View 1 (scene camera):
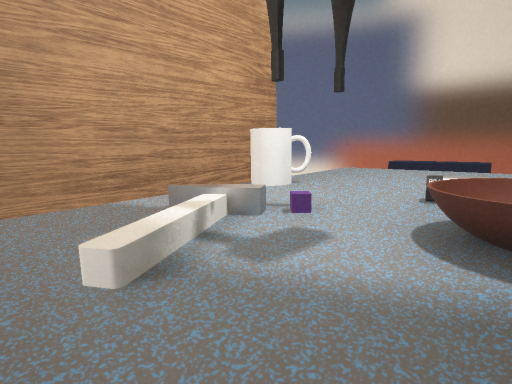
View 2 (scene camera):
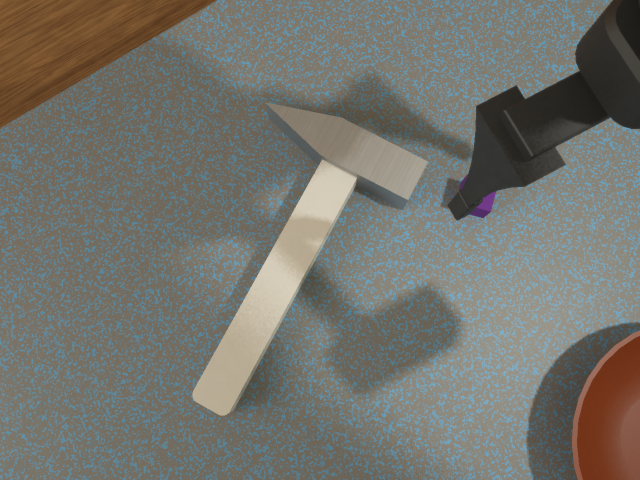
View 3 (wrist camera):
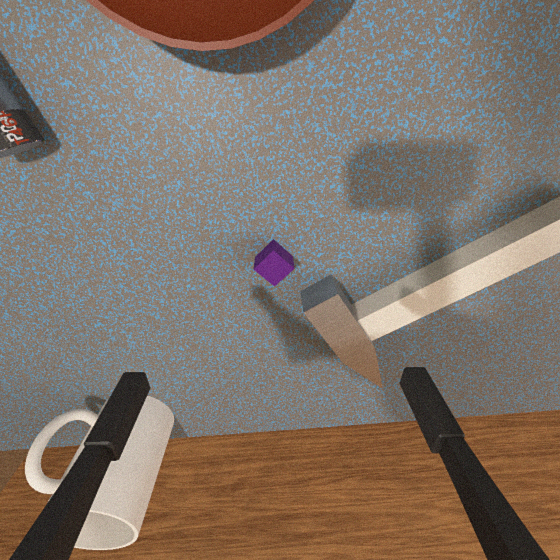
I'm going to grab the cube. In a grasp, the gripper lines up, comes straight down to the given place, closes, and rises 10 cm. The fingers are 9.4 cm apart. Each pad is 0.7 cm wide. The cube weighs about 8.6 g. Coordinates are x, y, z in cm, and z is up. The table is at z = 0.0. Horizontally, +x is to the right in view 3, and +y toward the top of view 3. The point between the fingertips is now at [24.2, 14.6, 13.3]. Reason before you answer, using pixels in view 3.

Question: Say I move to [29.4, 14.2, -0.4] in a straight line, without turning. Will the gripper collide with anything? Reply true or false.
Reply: Path of the gripper's tip: [275, 377] to [340, 241]
Height above the table: 13.3 cm to -0.4 cm
After 12.0 cm, a finger hits the cube at [267, 260].
Answer: true
